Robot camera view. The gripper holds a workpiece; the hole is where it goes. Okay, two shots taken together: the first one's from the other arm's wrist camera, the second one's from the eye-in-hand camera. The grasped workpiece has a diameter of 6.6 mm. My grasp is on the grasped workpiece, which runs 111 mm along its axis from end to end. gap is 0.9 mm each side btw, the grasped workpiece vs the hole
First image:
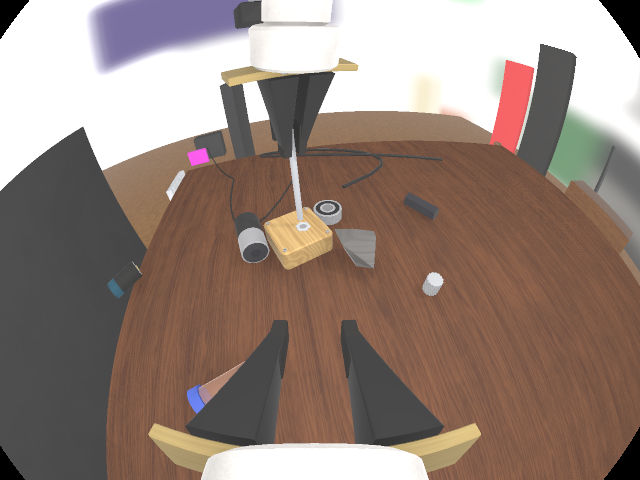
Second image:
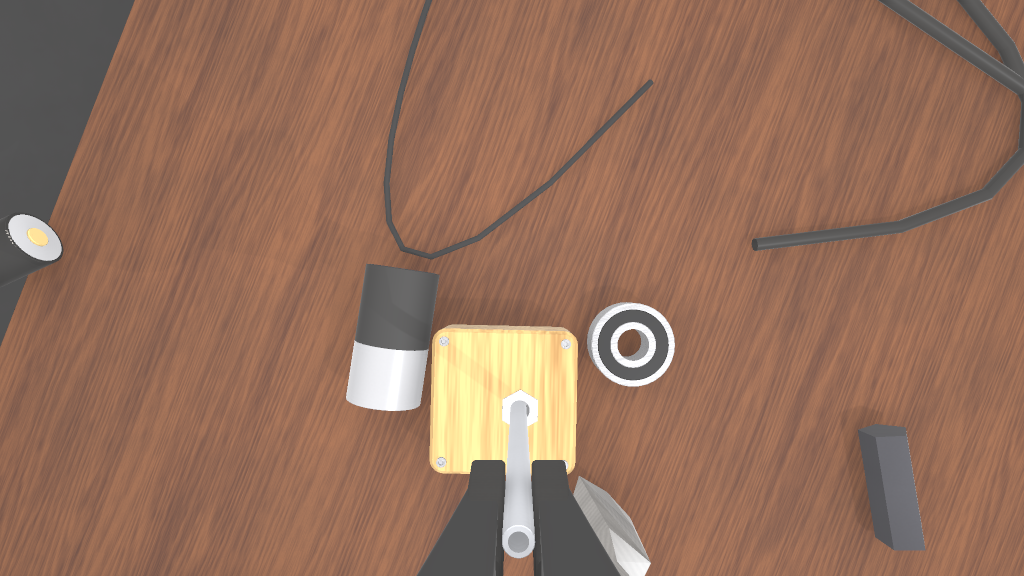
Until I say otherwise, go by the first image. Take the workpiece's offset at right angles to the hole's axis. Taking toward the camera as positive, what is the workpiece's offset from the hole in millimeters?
-2.5 mm
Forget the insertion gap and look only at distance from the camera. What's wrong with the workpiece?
Too far from the camera.
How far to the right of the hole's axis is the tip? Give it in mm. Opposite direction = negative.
-1.9
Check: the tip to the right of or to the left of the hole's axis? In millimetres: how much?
left, 1.9 mm
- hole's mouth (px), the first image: (302, 225)
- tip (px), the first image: (300, 218)
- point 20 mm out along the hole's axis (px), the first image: (301, 212)
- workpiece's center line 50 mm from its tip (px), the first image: (295, 180)
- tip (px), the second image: (518, 408)
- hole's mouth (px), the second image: (520, 410)
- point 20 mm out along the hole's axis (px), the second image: (520, 422)
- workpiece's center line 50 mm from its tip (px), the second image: (518, 445)
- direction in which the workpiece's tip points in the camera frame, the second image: [0.00, 0.01, 1.00]
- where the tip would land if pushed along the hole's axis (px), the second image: (518, 403)
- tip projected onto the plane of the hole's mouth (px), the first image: (301, 224)
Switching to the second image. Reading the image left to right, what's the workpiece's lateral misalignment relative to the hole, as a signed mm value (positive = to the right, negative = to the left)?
-0.7 mm
